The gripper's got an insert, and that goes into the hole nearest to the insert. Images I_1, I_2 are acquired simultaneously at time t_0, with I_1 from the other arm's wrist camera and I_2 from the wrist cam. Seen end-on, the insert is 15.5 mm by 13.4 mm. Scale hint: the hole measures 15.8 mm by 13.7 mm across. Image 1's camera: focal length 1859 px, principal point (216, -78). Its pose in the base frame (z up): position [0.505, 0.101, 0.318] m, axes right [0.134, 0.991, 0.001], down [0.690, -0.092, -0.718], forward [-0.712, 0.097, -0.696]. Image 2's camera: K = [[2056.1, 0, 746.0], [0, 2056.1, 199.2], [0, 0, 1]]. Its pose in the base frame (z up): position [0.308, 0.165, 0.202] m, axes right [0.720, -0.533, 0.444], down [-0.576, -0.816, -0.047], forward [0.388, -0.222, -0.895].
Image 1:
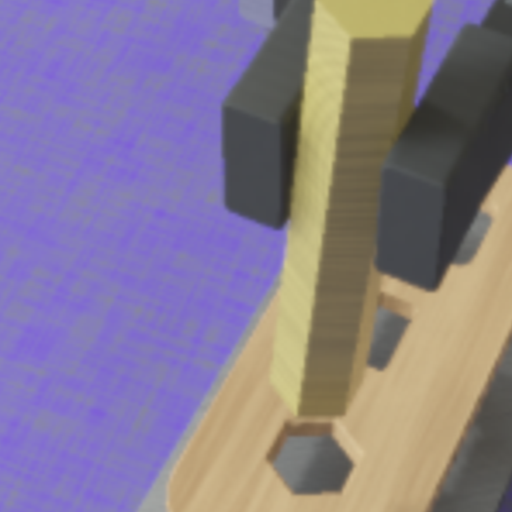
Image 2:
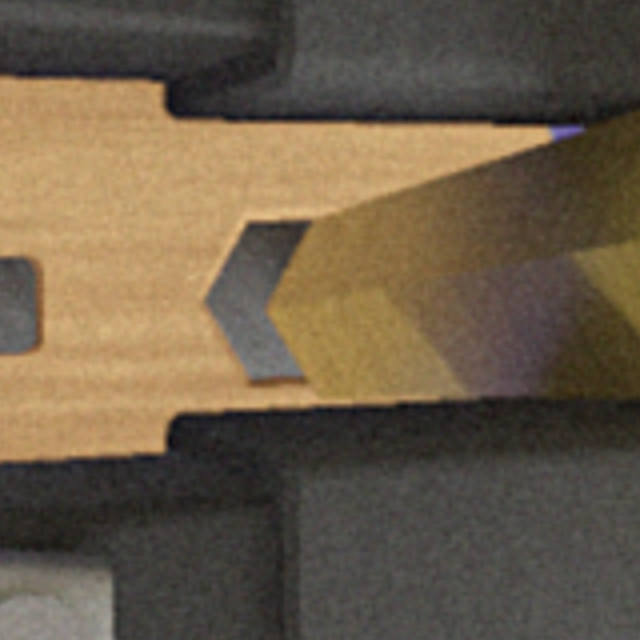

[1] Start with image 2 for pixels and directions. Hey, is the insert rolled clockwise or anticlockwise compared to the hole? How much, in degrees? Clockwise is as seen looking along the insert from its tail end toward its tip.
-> 0°
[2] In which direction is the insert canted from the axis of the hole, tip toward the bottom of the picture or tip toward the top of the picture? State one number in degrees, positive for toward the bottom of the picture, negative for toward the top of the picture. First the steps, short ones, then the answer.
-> Tip at (368, 306)
50 mm back along its center line: (620, 267)
If it were straight, that would be at (631, 307)
The difference has a component of 39.5 px toward the top of the picture
At about 18.86 px/mm, that's 39.5 / 18.86 = 2.1 mm
Its tail end leans asin(2.1 / 50) = 2° that way, so its tip points toward the bottom of the picture
Final answer: 2
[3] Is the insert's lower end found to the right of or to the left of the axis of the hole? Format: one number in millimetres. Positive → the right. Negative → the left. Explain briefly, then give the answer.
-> Tip at (368, 306), hole at (298, 297)
Gap along the axis ≈ 22.7 mm
Pushed straight in, it lands at (293, 306)
Its miss has a component of 4.7 px to the left
Scale that way ≈ 11.71 px/mm
Offset = 4.7 / 11.71 = 0.4 mm
Final answer: -0.4
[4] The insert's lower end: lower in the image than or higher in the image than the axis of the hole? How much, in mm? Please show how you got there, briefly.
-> Tip at (368, 306), hole at (298, 297)
Gap along the axis ≈ 22.7 mm
Pushed straight in, it lands at (293, 306)
Its miss has a component of 9.8 px toward the bottom of the picture
Scale that way ≈ 11.81 px/mm
Offset = 9.8 / 11.81 = 0.8 mm
Final answer: lower, 0.8 mm
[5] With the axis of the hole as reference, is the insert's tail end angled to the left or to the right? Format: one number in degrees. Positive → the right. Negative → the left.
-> -1
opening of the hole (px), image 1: (315, 456)
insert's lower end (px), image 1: (316, 380)
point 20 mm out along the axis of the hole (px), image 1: (319, 393)
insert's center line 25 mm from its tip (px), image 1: (330, 294)
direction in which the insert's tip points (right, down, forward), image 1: [-0.04, 0.71, 0.70]
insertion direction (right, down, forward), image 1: [0.00, 0.72, 0.70]
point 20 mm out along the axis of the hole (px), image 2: (363, 296)
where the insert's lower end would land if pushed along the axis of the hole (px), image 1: (311, 452)
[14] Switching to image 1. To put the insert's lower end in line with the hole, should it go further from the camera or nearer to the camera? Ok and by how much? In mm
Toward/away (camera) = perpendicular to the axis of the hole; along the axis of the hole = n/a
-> nearer, 0.7 mm
